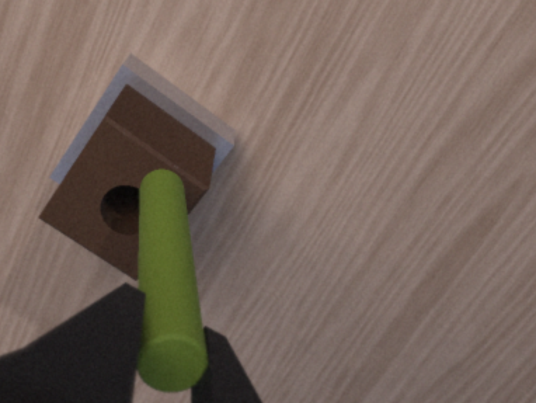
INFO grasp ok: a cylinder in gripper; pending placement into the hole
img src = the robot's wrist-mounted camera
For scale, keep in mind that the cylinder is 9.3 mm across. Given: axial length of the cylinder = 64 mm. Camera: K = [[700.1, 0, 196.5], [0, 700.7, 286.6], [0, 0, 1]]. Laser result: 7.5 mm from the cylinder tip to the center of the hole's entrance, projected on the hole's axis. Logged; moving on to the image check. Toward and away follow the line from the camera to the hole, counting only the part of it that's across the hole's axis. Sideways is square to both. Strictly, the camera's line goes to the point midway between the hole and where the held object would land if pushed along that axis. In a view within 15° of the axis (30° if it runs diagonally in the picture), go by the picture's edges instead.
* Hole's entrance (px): (127, 210)
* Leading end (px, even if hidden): (161, 189)
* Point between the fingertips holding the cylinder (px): (169, 318)
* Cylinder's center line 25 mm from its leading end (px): (164, 239)
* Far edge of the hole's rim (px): (119, 233)
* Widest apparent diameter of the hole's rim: 55 px
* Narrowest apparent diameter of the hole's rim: 49 px
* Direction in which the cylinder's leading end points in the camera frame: [-0.06, -0.48, 0.88]
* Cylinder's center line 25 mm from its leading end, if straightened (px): (145, 242)
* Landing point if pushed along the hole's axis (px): (166, 176)
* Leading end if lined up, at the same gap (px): (121, 224)

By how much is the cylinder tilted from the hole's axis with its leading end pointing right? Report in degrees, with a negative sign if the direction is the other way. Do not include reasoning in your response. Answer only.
-7

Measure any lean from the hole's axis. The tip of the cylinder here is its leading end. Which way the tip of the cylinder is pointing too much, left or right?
It points too much to the left.

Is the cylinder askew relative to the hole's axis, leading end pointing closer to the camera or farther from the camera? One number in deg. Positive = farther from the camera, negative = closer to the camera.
4

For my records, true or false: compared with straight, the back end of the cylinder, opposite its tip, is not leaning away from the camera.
True

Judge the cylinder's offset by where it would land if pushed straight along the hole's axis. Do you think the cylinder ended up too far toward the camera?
Yes
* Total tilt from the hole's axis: 8°
